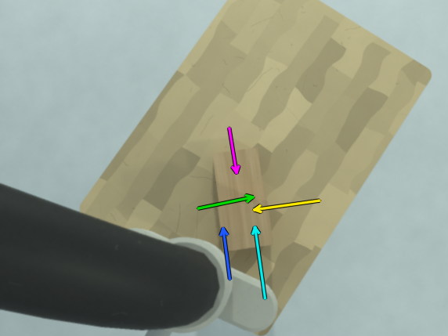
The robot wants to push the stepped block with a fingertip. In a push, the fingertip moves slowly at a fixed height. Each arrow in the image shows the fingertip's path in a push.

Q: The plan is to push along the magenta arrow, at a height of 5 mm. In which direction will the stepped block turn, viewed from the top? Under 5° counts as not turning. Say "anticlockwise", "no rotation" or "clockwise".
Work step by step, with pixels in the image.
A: The push goes from (229, 128) to (236, 172).
In the image, it goes mostly down.
The center of mass is at (243, 212).
The push's line passes through the center of mass.
Pushing down, through the center of mass, slides it with almost no turn.
Answer: no rotation
